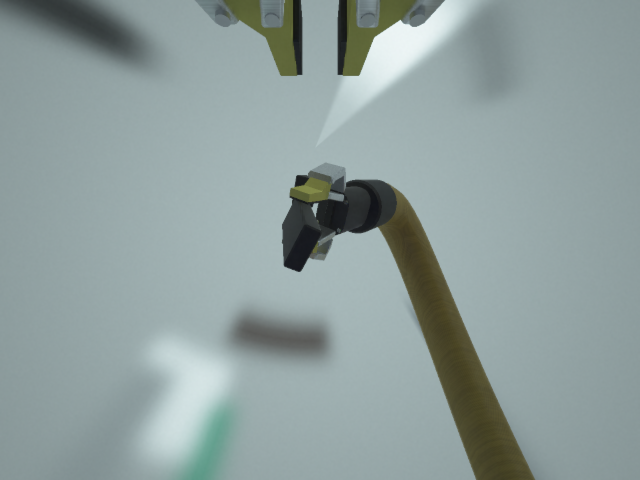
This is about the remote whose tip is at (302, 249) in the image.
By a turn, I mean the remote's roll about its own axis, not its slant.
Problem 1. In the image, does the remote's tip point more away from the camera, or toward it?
toward
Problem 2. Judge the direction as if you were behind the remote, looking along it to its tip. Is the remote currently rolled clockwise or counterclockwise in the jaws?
counterclockwise
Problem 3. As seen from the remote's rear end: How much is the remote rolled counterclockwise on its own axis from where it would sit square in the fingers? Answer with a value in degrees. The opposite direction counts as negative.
+16
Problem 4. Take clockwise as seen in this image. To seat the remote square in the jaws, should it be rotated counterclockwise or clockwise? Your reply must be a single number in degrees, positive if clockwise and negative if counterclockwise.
-16
